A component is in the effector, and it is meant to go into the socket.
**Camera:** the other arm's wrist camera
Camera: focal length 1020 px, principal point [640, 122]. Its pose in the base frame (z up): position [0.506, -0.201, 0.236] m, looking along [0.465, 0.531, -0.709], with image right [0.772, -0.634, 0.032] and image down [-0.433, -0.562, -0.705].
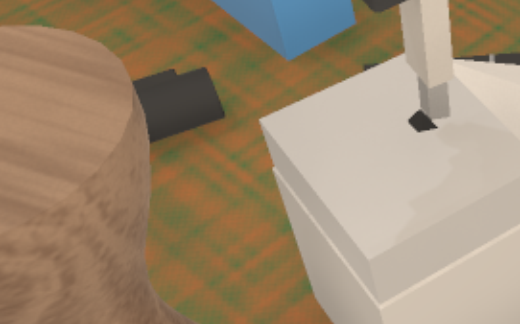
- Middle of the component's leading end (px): [433, 111]
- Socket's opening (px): [420, 122]
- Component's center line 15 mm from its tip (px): [428, 58]
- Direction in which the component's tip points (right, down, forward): [-0.07, 0.73, 0.68]
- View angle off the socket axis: 46°
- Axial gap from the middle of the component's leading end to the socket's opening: 6.6 mm
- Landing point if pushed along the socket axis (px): [437, 132]
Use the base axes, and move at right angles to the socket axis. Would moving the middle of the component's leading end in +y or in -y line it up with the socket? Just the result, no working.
+y
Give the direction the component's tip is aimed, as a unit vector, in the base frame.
[-0.05, 0.00, -1.00]
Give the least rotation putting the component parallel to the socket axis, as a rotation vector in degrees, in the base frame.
[0, -3, 0]
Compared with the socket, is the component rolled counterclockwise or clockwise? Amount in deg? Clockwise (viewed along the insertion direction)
3° clockwise
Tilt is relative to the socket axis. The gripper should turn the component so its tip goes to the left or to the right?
So the tip goes to the right.
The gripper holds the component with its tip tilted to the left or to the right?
The tip is tilted to the left.
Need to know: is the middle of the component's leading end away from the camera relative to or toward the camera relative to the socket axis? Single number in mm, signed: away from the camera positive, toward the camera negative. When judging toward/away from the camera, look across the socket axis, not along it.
-3.9
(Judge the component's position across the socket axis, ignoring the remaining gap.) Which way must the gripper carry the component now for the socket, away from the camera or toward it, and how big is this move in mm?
Away from the camera, 3.9 mm.
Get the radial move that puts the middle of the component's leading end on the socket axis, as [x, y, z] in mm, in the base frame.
[-1.3, 4.9, 0.0]
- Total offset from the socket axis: 5.1 mm
